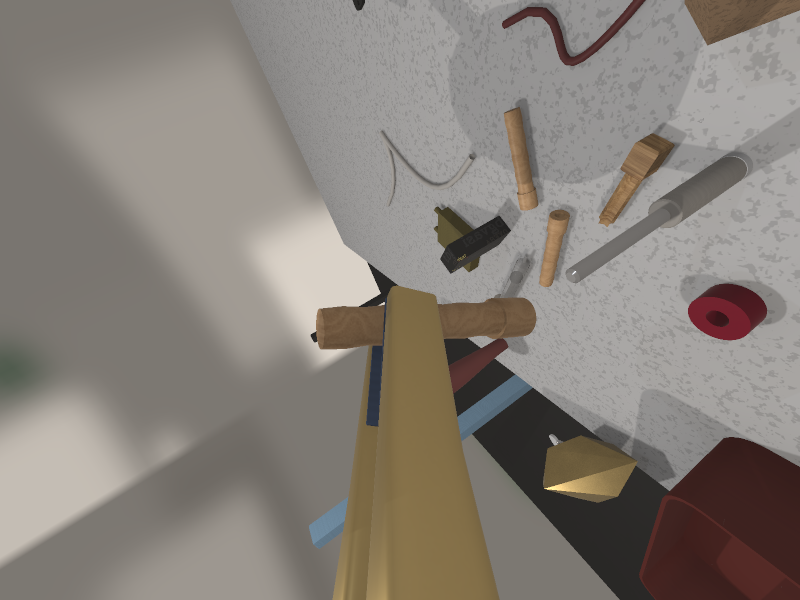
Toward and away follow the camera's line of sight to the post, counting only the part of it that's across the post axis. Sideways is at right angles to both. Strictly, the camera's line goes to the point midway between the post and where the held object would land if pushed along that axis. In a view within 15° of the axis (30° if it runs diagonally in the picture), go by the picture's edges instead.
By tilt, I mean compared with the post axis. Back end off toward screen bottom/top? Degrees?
Toward screen top, 22°
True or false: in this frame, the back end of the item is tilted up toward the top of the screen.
True
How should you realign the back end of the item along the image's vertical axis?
Tilt it down
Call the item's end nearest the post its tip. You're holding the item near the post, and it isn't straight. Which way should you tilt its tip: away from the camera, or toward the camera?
toward
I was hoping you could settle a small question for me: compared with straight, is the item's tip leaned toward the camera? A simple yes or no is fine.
No
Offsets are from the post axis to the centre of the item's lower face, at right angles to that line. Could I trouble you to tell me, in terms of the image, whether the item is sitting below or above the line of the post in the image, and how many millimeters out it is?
Below, 2 mm
